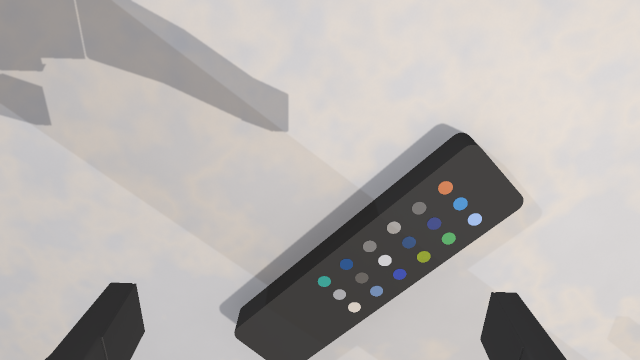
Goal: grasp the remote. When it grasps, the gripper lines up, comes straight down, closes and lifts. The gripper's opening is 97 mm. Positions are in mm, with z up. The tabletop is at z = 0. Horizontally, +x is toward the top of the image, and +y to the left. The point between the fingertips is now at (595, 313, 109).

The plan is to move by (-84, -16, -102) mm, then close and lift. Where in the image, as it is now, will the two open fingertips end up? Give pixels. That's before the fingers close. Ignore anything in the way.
(261, 301) and (429, 305)

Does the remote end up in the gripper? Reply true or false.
false
